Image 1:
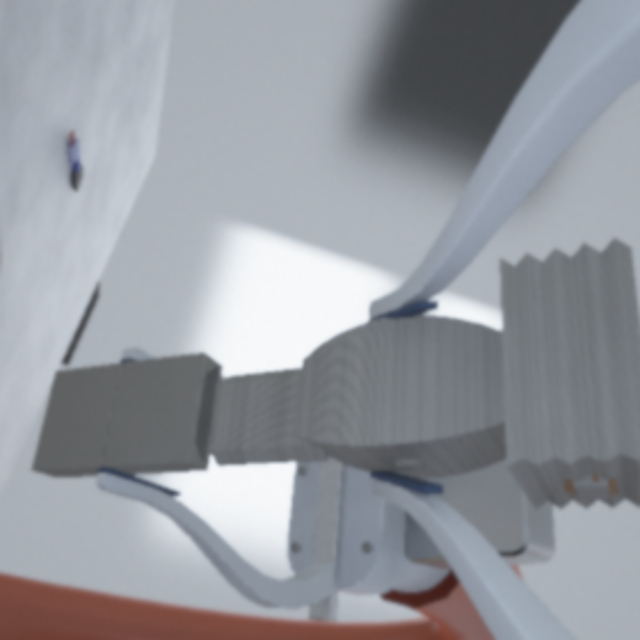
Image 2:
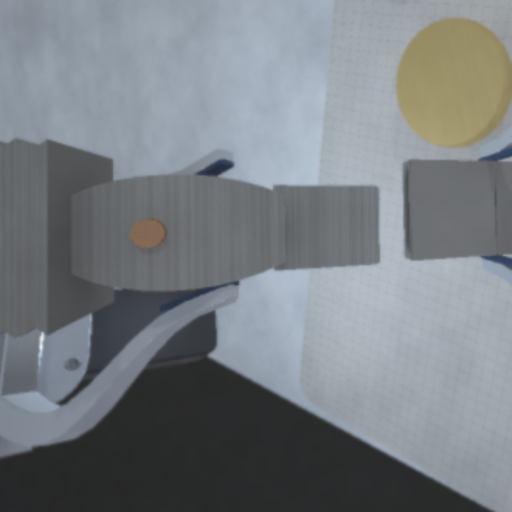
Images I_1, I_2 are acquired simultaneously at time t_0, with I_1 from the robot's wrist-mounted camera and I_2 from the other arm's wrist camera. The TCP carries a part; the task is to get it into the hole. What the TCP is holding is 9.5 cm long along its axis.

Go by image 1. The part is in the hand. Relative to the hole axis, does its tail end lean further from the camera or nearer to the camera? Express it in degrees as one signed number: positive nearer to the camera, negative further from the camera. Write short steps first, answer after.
If it were straight, the part would be seen about 56° from end-on
It's seen about 56° from end-on
Its tail end leans 56 - 56 = 0°
Answer: 0
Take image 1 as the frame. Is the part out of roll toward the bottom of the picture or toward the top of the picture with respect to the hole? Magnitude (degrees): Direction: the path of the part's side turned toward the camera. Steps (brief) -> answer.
Across its tip, its midline runs from (212,461) to (224,376)
Matched to the hole, that would run from (212,461) to (224,376)
So it's rolled about 0°
Answer: 0 degrees
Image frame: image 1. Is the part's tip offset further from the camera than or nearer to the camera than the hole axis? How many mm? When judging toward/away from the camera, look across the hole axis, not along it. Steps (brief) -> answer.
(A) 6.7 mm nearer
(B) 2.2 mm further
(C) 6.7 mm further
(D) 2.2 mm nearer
Image 1: tip at (218,418), hole at (207,411)
Image 2: tip at (378,224), hole at (406,210)
Let g be the gap along the axis, d the offset away from image 1's camera, and s the offset downward in image 1
s ≈ 1.9 mm
In image 1 it looks 2.4 mm out along the axis: 0.82 g + 0.57 d = 2.4
In image 2 it looks 8.7 mm out along the axis: 0.97 g - 0.23 d - 0.09 s = 8.7
Solving: g = 7.6 mm, d = -6.7 mm
Answer: A
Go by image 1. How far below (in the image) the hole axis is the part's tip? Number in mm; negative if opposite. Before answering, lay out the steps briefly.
Tip at (218,418), hole at (207,411)
Gap along the axis ≈ 7.6 mm
Pushed straight in, it lands at (192,420)
Its miss has a component of 7.7 px toward the bottom of the picture
Scale that way ≈ 3.94 px/mm
Offset = 7.7 / 3.94 = 2.0 mm
Answer: 2.0
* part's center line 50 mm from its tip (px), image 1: (415,400)
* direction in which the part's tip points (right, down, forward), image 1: [-0.92, 0.09, 0.38]
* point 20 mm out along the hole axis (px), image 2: (338,211)
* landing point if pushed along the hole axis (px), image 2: (402,223)
